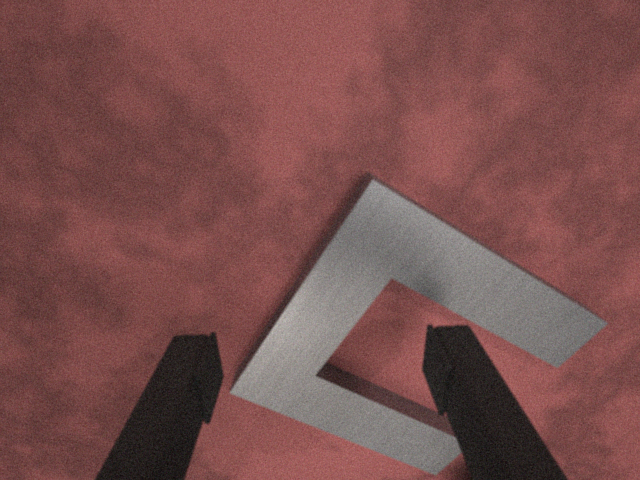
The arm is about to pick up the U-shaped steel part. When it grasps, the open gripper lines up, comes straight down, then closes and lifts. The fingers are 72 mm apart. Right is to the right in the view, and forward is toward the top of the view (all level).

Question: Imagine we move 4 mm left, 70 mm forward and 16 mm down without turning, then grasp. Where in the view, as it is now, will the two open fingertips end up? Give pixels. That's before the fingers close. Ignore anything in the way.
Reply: (193, 144) and (424, 136)

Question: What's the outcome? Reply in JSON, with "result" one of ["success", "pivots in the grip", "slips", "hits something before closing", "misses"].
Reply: {"result": "misses"}
